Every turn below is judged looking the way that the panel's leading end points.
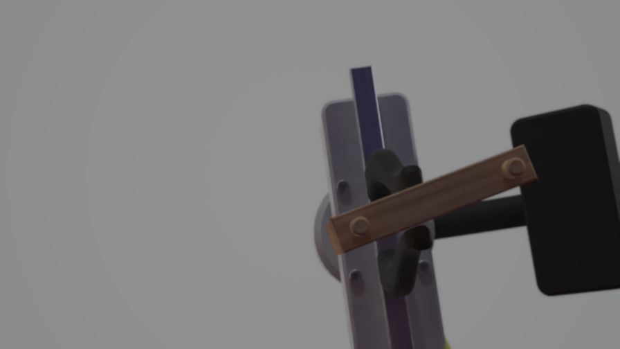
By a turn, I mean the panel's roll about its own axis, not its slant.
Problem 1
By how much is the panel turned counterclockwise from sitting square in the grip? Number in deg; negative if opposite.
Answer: -13
